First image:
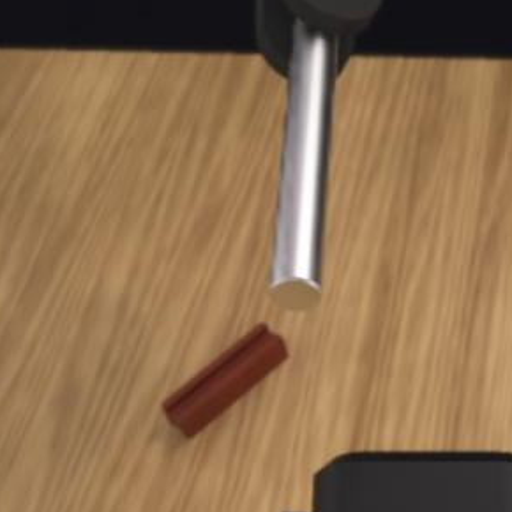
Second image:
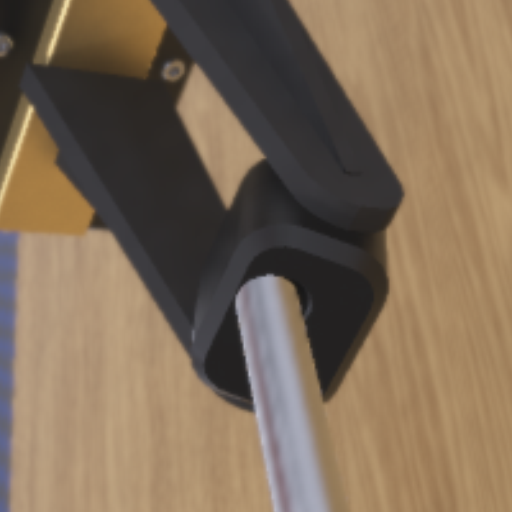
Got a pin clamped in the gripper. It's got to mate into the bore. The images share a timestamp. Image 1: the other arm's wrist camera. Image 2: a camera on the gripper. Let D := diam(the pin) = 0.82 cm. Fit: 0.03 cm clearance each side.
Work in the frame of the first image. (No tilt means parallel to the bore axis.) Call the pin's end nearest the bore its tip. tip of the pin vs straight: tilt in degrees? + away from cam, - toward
-10°
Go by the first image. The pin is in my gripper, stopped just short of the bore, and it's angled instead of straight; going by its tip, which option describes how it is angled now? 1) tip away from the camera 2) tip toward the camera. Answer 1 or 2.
2
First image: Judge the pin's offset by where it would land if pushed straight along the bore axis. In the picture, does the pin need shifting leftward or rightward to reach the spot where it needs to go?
It needs shifting rightward.
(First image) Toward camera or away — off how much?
5.9 mm toward the camera.
